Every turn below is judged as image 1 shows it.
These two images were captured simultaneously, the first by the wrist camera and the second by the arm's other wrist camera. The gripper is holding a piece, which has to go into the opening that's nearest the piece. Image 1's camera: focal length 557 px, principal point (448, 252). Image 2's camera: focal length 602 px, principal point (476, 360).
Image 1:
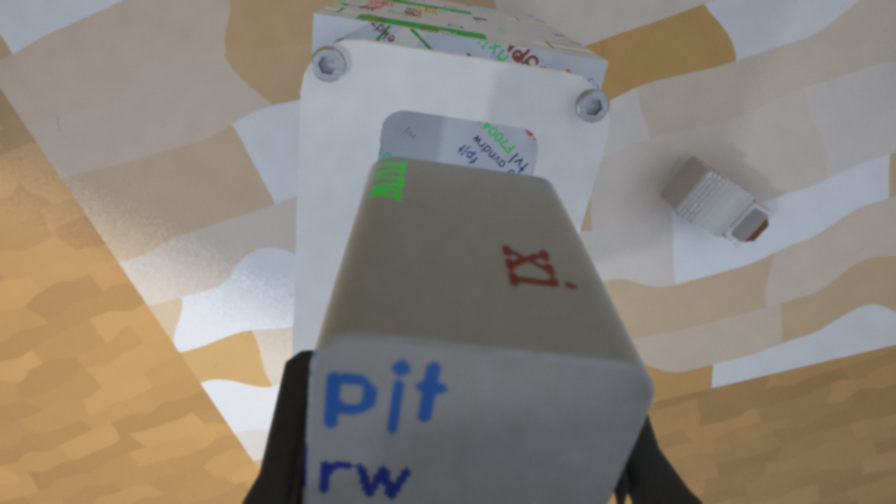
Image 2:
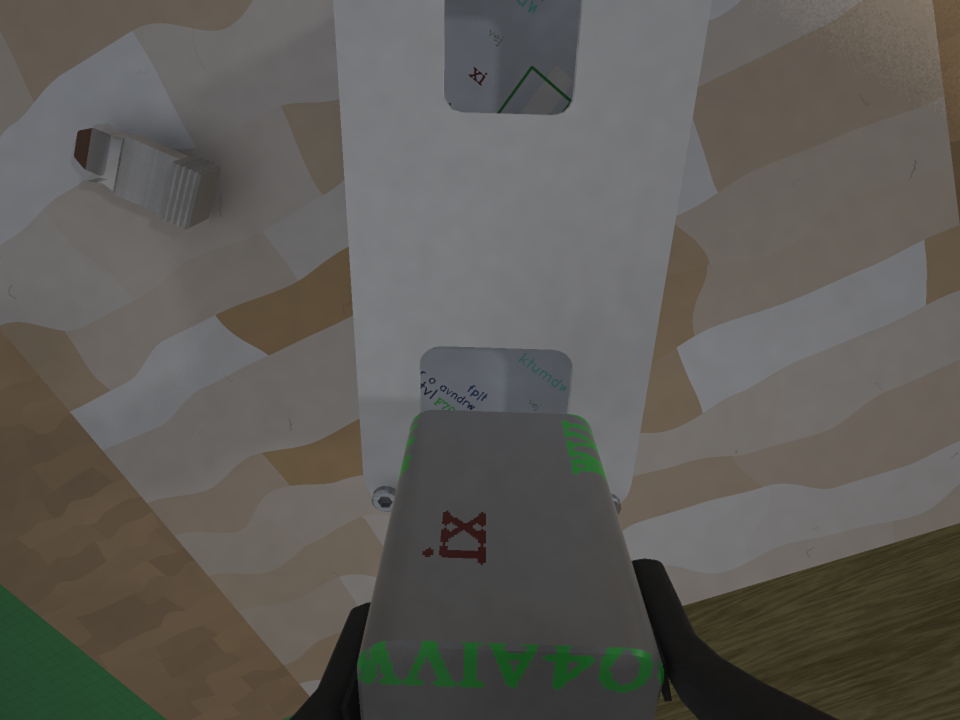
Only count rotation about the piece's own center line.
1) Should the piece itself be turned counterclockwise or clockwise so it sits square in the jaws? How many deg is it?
Counterclockwise, 14°

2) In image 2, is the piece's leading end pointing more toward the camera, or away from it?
Away
